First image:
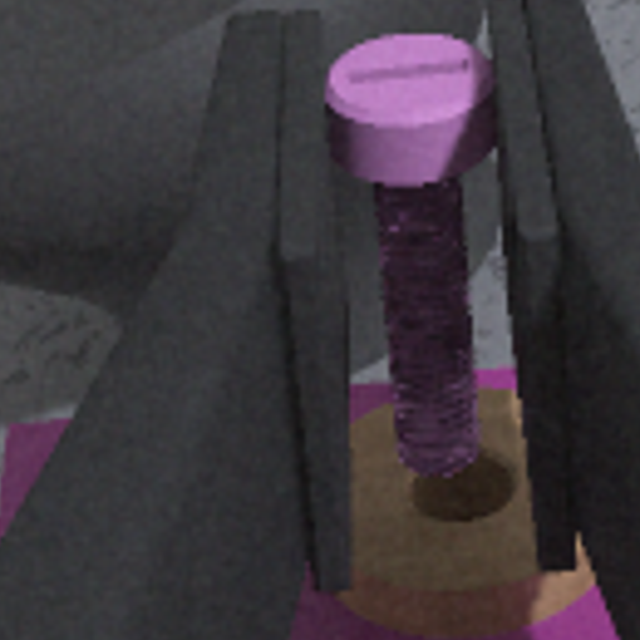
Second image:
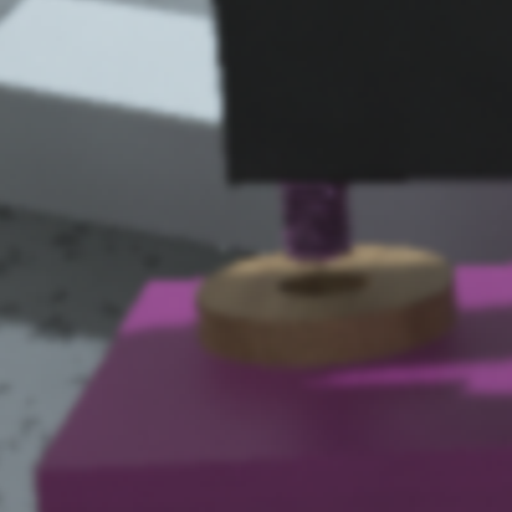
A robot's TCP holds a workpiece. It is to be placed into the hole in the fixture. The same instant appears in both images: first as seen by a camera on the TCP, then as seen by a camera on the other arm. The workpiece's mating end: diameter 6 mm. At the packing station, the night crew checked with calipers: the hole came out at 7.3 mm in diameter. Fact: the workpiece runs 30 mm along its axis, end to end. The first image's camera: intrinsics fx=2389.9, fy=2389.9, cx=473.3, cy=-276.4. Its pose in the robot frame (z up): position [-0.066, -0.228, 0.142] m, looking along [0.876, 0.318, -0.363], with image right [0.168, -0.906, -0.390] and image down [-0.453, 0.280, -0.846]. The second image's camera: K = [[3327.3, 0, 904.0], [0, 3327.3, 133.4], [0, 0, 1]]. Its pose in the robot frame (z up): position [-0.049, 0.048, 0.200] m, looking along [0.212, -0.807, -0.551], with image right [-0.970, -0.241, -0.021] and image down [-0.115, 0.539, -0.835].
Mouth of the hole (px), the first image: (461, 482)
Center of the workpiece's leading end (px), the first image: (439, 450)
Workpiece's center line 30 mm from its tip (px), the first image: (408, 73)
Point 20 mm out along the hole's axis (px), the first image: (442, 238)
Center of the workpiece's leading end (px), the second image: (319, 254)
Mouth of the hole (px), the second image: (325, 282)
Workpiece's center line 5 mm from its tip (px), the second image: (314, 196)
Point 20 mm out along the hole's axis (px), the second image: (306, 49)
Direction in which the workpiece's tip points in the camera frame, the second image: [0.03, 0.97, 0.24]
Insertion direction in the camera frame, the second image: [0.04, 0.97, 0.24]
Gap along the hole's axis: 2.8 mm
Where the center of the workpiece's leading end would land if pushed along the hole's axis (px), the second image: (321, 286)
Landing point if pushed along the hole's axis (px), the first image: (441, 483)
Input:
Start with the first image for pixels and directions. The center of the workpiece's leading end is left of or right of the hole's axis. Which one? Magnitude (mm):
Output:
Left, 1.4 mm
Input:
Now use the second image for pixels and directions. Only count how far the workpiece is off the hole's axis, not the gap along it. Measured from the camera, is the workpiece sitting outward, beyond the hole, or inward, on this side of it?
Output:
Inward
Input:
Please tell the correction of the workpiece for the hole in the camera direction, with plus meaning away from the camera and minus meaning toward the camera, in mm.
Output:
+1.3 mm
